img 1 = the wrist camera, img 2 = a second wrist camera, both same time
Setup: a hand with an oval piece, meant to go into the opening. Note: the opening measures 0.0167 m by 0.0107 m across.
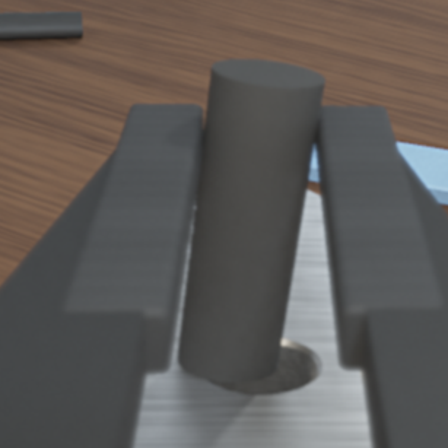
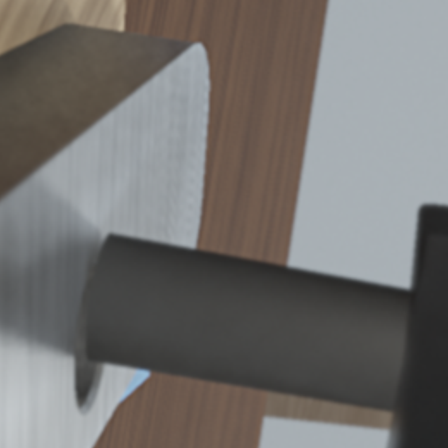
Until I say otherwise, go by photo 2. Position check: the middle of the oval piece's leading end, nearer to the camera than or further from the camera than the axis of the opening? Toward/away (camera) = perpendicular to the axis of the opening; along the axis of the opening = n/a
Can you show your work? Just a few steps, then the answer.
Photo 2: tip at x=100, y=297, opening at x=92, y=337
Photo 1: tip at x=228, y=360, opening at x=261, y=364
Let g be the gap along the axis, d the offset away from photo 2's camera, and s the offset downward in photo 2
s ≈ -4.2 mm
In photo 2 it looks 0.0 mm out along the axis: 0.97 g + 0.25 d = 0.0
In photo 1 it looks -4.8 mm across the axis (right is positive): 0.41 d + 0.91 s = -4.8
Solving: g = 0.6 mm, d = -2.4 mm
=> nearer

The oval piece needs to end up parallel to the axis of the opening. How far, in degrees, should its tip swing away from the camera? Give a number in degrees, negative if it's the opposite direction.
2

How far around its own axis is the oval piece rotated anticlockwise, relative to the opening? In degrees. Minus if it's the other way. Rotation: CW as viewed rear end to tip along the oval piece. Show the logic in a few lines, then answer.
Across its tip, its midline runs from x=93, y=357 to x=107, y=234
Matched to the opening, that would run from x=93, y=357 to x=107, y=235
So it's rolled about 1° clockwise
=> -1

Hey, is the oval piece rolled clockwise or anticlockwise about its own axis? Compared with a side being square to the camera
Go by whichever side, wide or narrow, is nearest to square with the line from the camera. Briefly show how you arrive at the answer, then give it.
Across its tip, its midline runs from x=93, y=357 to x=107, y=234
Square to the camera, that would run from x=84, y=365 to x=116, y=230
So it's rolled about 27° anticlockwise
=> anticlockwise

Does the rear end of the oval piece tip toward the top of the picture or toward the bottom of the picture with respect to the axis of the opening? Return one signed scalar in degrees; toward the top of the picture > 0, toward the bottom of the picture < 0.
-3

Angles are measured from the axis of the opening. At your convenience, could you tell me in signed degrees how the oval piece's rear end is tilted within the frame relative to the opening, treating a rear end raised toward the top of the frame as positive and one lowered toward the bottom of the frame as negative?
-3°

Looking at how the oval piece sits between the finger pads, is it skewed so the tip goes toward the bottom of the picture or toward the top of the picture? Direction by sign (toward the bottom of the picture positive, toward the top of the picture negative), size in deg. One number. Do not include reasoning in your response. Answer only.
-6
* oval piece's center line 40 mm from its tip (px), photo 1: x=263, y=110
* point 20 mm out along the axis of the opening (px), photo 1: x=270, y=246
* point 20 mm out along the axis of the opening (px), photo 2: x=282, y=359
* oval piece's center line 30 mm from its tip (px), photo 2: x=382, y=347
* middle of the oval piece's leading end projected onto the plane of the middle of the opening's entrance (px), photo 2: x=94, y=296
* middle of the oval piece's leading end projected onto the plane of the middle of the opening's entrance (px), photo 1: x=227, y=364

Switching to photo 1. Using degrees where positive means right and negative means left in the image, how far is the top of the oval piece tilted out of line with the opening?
4°

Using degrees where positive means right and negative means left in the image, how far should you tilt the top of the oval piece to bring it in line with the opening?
-4°
